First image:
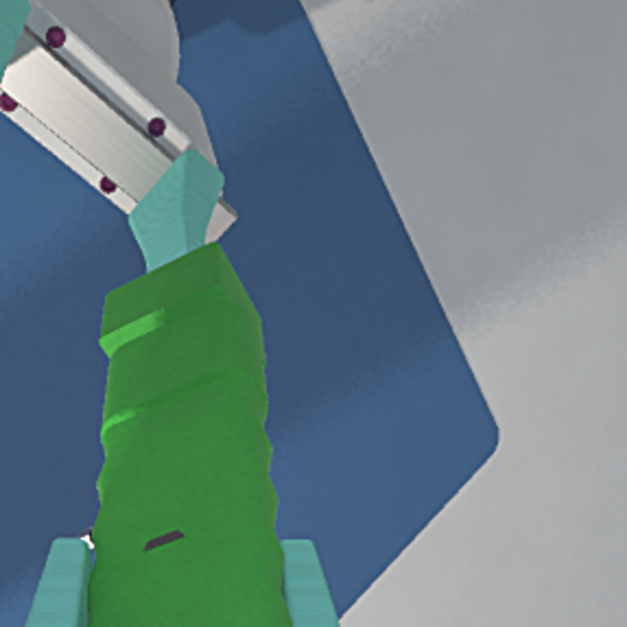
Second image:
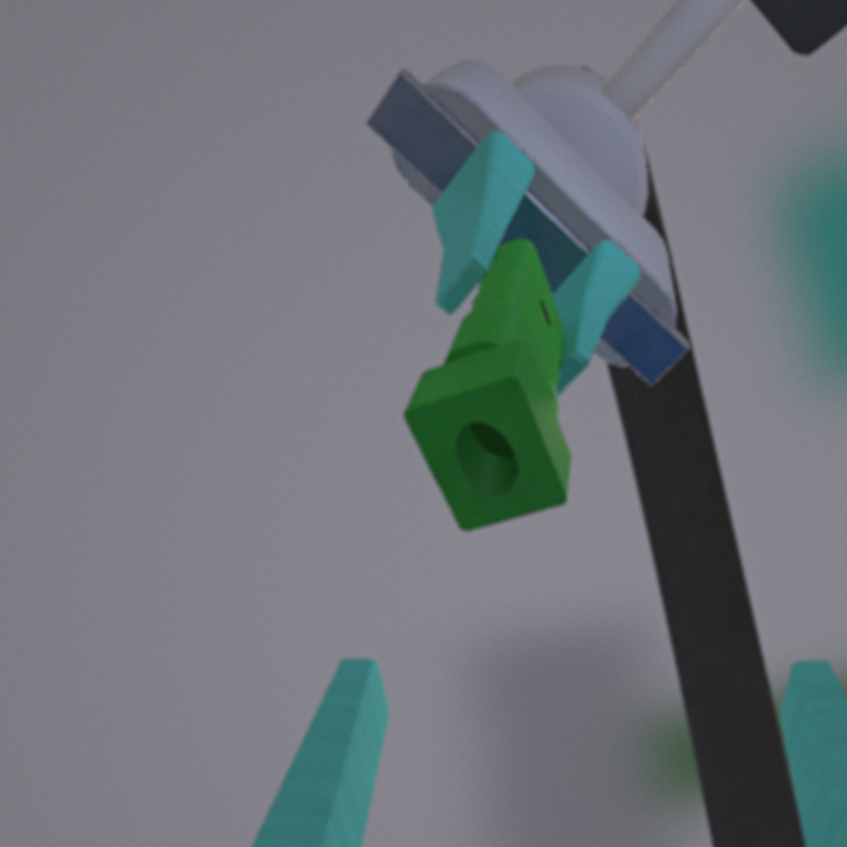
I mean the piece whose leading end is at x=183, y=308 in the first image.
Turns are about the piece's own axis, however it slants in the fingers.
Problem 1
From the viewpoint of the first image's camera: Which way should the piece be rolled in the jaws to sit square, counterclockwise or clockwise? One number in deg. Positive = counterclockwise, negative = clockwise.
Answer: -29
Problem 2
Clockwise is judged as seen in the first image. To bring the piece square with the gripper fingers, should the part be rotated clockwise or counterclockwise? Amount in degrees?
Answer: Clockwise, 29°
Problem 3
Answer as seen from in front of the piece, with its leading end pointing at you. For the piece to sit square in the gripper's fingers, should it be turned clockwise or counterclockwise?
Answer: Counterclockwise
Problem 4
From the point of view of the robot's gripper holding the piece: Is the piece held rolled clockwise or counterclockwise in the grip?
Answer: Counterclockwise
